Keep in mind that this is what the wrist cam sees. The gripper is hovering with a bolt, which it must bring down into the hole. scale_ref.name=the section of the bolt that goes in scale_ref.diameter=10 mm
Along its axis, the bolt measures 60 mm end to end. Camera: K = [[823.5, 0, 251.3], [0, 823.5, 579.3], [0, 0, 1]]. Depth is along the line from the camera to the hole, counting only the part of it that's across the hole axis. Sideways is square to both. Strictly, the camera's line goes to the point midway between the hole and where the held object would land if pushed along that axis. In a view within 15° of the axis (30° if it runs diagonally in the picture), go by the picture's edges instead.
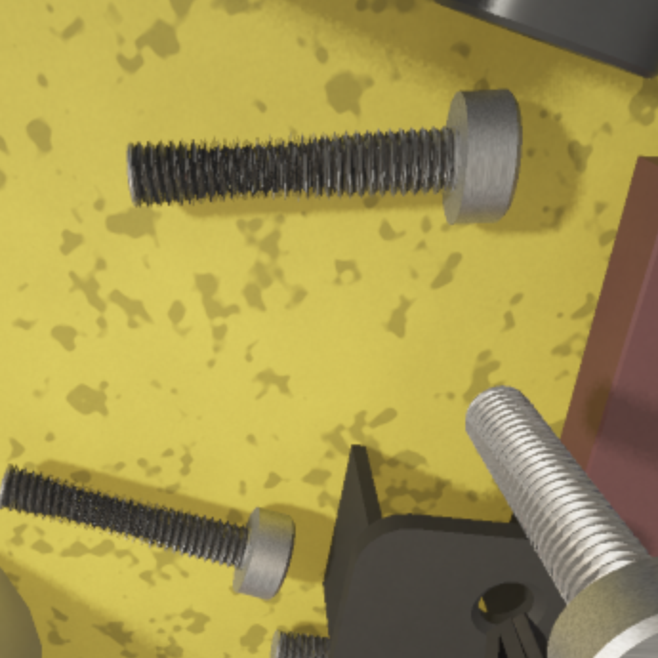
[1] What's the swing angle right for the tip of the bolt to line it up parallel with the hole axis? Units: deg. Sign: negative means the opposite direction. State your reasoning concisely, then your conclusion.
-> Tip at (496, 415)
50 mm back along its center line: (637, 624)
If it were straight, that would be at (615, 635)
The difference has a component of 24.9 px right
At about 10.68 px/mm, that's 24.9 / 10.68 = 2.3 mm
Its tail end leans asin(2.3 / 50) = 3° that way, so its tip points left
So: 3
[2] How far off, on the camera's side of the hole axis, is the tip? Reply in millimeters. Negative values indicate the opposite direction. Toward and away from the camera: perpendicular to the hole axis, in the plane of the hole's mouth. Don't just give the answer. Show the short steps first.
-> Tip at (496, 415), hole at (508, 609)
Gap along the axis ≈ 5.6 mm
Pushed straight in, it lands at (487, 399)
Its miss has a component of 200.0 px toward the camera
Scale that way ≈ 4.74 px/mm
Offset = 200.0 / 4.74 = 42.2 mm
So: 42.2
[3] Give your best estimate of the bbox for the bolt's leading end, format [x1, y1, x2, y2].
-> [464, 385, 528, 444]
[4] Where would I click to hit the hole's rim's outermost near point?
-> (499, 591)
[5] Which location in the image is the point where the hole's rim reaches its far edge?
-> (517, 628)
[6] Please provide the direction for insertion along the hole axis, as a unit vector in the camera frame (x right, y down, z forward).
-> [0.00, -0.60, 0.80]
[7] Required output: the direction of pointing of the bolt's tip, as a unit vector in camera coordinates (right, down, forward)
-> [-0.04, -0.58, 0.81]
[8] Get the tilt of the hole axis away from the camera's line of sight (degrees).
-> 42°
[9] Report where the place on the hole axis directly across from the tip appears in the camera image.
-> (516, 629)
